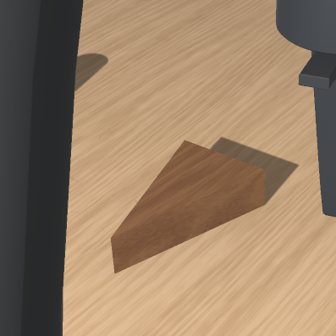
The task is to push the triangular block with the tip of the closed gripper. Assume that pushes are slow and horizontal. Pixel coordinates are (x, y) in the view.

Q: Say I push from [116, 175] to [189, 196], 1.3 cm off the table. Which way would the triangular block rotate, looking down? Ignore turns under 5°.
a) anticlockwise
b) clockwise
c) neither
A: c
